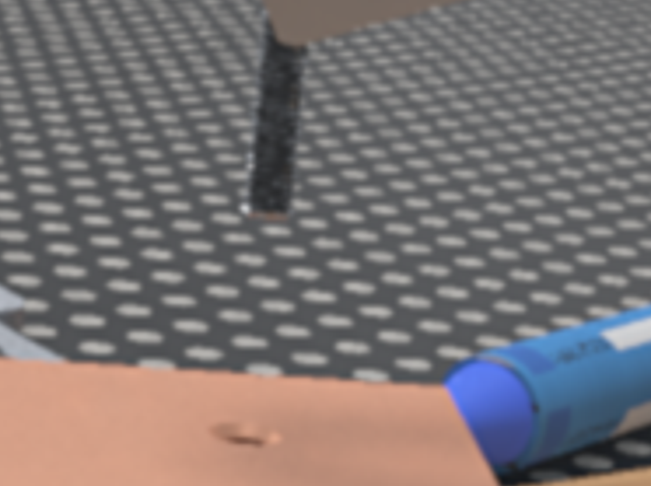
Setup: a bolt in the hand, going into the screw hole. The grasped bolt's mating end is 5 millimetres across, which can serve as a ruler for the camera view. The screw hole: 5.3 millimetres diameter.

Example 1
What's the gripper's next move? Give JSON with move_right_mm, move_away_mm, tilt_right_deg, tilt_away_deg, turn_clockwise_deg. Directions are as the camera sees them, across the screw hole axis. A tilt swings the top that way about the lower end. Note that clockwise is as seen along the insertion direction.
{"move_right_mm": 0.0, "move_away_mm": 0.0, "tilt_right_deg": 0, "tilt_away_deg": 0, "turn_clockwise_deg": 0}
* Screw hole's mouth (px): (246, 433)
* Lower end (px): (267, 213)
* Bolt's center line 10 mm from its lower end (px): (277, 111)
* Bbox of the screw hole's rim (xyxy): [219, 425, 272, 441]
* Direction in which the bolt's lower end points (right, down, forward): [-0.10, 0.97, 0.20]
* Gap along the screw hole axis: 22.1 mm
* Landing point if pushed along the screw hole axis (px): (246, 433)
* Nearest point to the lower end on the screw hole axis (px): (267, 213)
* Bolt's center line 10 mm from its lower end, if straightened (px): (276, 111)
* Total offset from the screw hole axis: 0.0 mm
